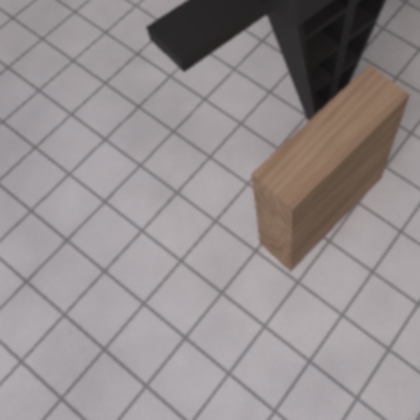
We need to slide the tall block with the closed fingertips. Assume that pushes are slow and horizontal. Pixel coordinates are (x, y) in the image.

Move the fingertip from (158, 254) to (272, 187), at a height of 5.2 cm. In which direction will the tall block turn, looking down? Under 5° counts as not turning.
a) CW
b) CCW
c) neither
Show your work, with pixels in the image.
In the image, it goes mostly right.
The center of mass is at (327, 176). Projected to the push's height, it's at (330, 155).
The push's line passes through the center of mass.
Pushing right, through the center of mass, slides it with almost no turn.
Answer: c
